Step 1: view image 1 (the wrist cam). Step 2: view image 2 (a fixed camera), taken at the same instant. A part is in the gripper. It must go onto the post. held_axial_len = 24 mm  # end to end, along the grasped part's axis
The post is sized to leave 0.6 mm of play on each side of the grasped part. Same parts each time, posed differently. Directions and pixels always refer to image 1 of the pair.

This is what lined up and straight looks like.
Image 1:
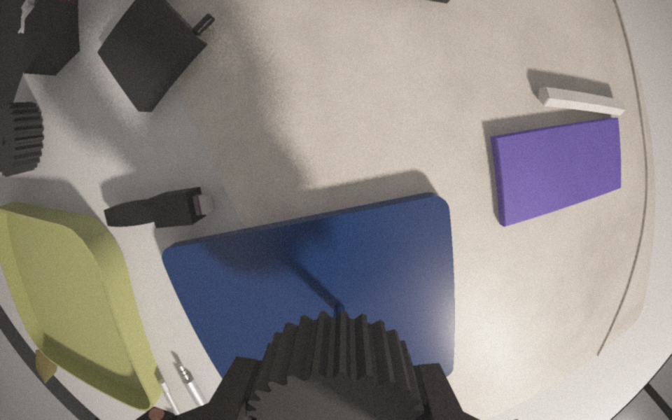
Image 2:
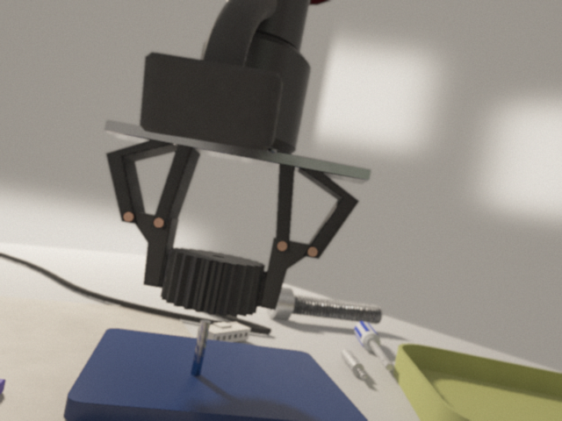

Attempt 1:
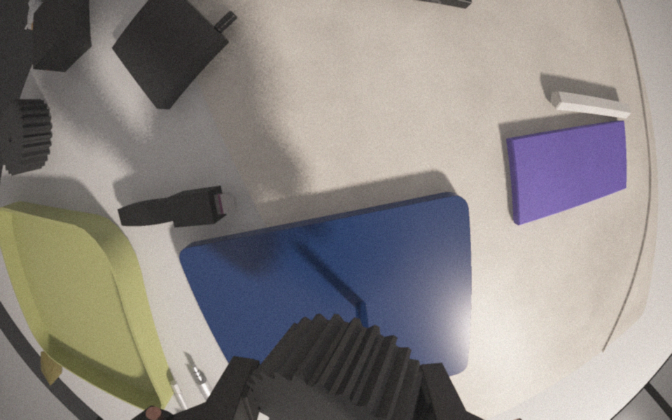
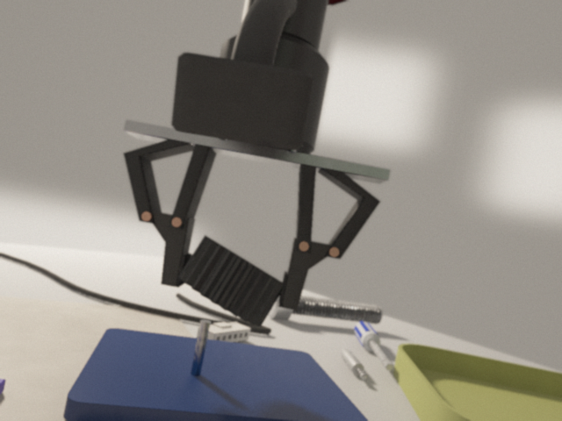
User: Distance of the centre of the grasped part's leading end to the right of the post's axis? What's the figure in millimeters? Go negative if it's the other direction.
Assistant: -5
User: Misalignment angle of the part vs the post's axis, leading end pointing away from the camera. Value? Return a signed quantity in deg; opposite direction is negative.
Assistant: -4
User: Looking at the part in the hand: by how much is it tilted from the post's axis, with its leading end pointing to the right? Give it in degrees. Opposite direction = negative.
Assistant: 21
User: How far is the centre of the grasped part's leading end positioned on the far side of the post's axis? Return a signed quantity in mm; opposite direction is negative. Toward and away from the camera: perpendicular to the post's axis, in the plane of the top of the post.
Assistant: -1
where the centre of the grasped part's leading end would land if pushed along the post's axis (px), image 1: [349, 345]

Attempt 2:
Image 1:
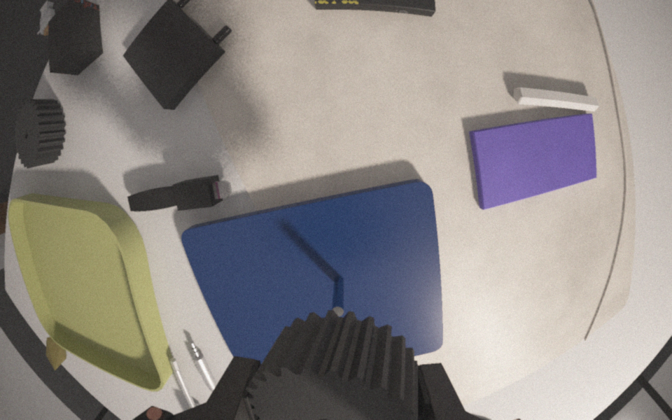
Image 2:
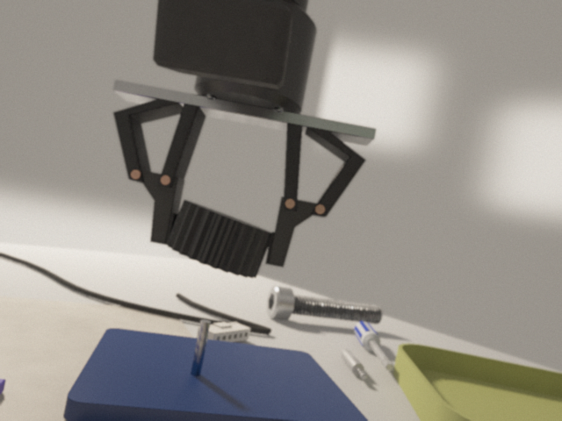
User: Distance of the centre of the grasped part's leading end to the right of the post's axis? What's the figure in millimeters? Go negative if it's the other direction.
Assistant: 3
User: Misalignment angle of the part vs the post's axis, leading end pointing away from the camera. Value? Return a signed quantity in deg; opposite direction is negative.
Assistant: 0
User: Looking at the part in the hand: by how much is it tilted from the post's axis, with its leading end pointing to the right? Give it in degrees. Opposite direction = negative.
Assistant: 10
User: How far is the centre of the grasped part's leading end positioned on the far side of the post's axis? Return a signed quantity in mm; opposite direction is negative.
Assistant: 2
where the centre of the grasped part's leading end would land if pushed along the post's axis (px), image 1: [344, 315]

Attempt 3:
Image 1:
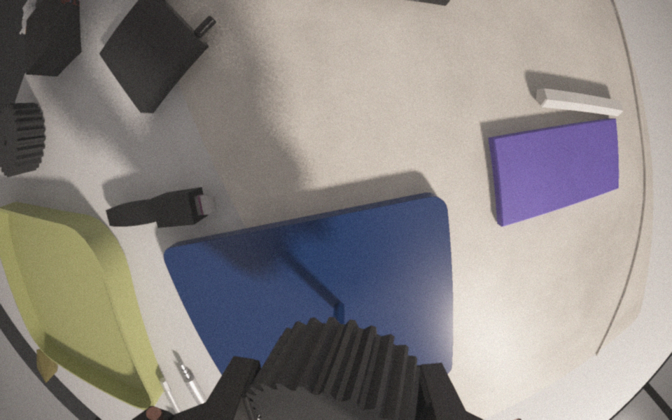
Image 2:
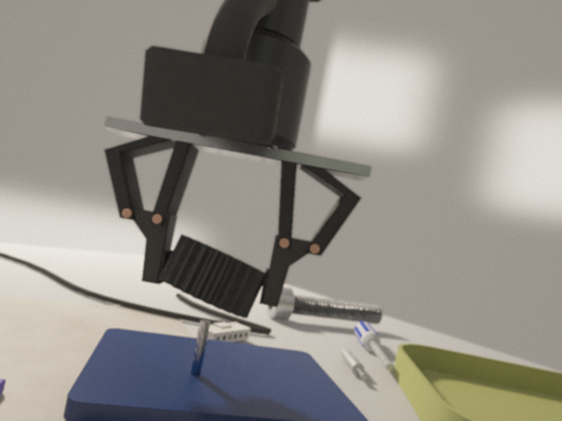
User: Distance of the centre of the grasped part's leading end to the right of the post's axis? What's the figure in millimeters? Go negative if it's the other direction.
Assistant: 3
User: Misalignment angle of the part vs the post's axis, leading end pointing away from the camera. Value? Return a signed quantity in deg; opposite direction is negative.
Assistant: -8
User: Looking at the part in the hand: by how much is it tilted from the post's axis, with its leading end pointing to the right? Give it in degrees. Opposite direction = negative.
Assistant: 14
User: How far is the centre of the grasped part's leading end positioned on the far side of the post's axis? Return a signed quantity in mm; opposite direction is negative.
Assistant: -1
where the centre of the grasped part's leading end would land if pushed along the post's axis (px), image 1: [346, 345]

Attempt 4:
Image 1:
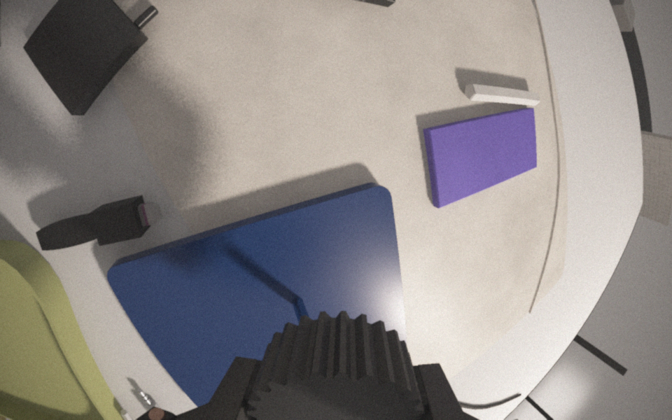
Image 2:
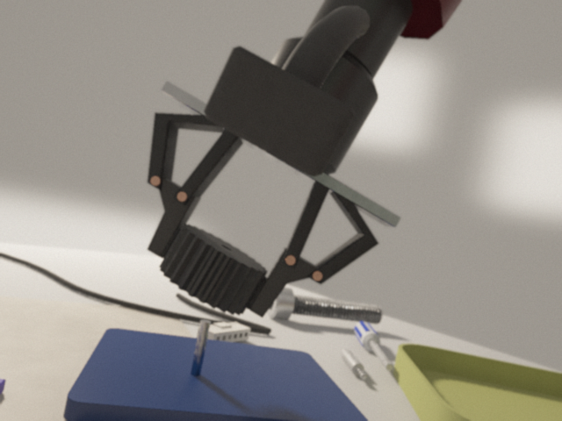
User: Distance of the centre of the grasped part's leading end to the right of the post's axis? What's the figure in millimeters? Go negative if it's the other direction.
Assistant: 5
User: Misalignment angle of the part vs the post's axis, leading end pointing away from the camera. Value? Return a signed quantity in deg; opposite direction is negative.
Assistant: 6
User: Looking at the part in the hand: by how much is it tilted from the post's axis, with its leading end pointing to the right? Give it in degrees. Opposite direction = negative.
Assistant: 19
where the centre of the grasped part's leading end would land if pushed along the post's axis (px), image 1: [324, 338]

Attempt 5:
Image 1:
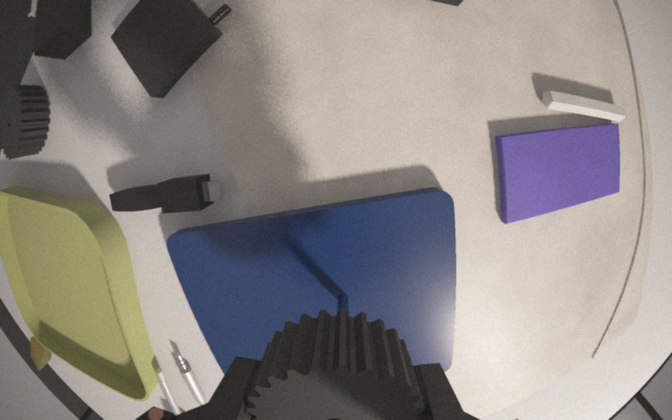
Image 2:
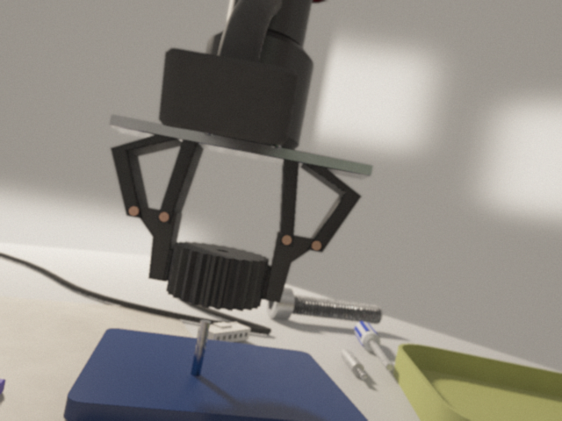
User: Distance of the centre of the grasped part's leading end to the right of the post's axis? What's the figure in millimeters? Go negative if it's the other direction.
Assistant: -2
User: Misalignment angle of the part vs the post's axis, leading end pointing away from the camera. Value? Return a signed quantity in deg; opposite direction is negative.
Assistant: 2
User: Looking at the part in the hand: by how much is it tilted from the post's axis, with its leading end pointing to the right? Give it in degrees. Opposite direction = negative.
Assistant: 0
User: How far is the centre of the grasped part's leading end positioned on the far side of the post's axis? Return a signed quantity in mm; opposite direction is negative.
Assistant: 3
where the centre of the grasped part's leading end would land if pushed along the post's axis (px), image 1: [338, 344]
